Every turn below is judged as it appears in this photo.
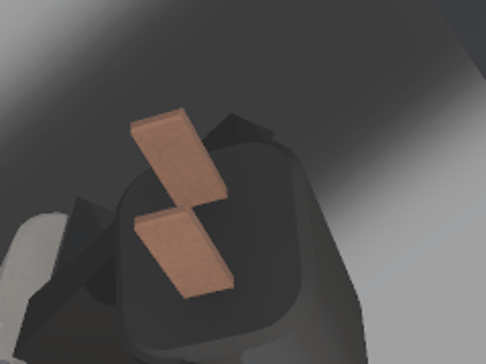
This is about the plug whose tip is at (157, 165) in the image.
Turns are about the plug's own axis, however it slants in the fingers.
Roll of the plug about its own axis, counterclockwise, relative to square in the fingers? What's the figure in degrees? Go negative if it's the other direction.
11
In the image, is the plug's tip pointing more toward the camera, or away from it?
Toward
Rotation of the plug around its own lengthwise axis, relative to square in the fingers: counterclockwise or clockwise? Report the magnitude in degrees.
11° counterclockwise
